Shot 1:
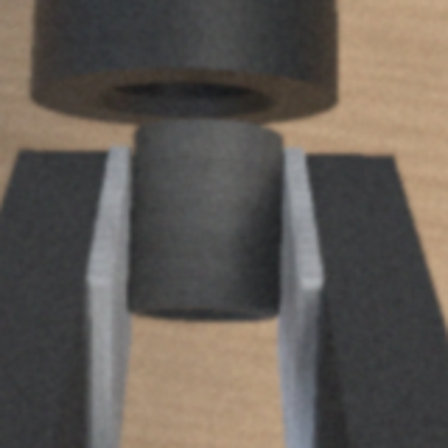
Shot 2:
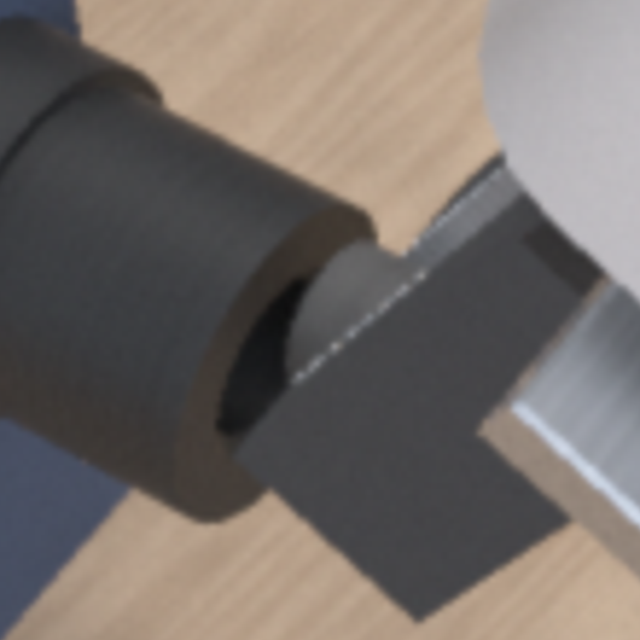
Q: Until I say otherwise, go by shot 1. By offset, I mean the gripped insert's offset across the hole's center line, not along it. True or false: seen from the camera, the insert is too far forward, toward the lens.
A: True
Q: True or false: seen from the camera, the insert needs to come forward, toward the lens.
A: False
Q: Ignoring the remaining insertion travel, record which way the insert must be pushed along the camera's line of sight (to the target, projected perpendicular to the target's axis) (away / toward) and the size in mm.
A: Away, 7.8 mm
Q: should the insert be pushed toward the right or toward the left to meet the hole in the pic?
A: toward the left
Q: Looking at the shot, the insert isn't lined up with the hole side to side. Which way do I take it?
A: Left
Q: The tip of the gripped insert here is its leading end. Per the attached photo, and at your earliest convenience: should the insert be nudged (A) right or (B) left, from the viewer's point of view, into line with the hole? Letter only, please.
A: B
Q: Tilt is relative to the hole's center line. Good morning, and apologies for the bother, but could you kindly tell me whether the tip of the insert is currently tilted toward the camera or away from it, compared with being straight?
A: Away
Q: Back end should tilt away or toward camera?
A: away
